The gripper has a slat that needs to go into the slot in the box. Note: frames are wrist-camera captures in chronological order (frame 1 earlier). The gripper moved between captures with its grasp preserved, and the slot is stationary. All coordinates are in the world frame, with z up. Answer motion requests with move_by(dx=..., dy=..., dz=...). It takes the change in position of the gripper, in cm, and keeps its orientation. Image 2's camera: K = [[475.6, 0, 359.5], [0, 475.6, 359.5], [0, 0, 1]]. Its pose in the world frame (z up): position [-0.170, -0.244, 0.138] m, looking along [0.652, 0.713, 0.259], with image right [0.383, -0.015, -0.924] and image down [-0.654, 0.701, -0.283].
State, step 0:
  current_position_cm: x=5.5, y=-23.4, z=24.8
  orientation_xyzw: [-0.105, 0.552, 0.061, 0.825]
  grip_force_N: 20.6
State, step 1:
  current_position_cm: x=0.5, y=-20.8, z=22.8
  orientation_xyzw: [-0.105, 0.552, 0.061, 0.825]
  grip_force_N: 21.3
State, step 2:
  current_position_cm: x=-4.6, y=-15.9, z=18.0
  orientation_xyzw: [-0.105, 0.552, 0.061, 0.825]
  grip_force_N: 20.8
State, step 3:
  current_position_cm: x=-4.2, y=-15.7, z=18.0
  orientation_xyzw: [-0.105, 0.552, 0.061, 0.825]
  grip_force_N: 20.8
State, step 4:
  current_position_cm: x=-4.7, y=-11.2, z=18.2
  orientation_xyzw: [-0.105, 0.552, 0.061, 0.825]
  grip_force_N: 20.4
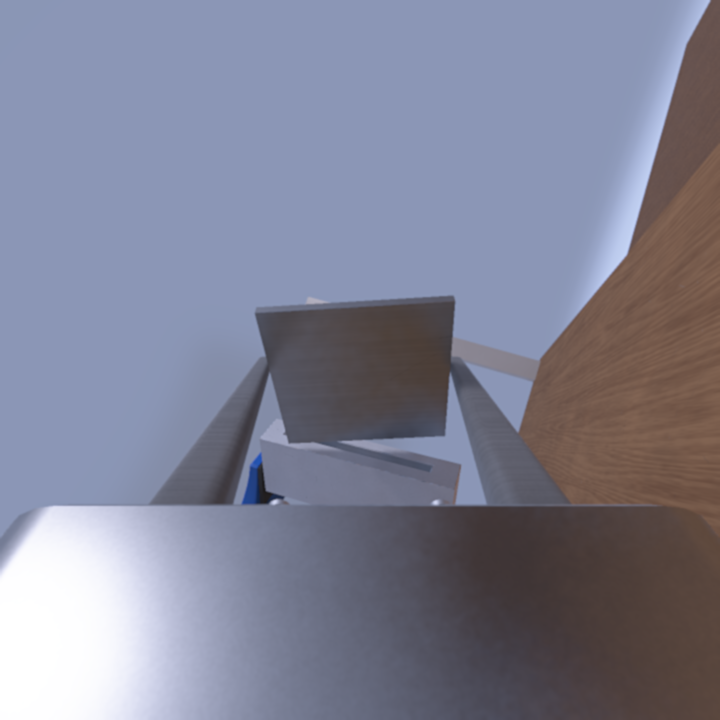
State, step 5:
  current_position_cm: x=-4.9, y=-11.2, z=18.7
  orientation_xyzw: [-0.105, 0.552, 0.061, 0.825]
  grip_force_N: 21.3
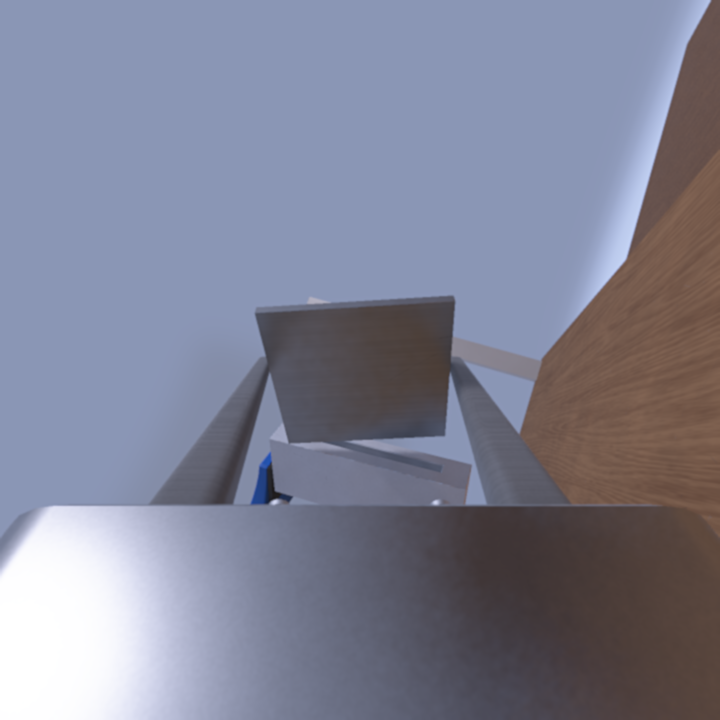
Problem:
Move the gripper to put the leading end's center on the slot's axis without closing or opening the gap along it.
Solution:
move_by(dx=0.0, dy=0.0, dz=0.0)
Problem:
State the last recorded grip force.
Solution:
21.3 N
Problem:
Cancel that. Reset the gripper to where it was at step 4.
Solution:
move_by(dx=0.2, dy=0.0, dz=-0.5)
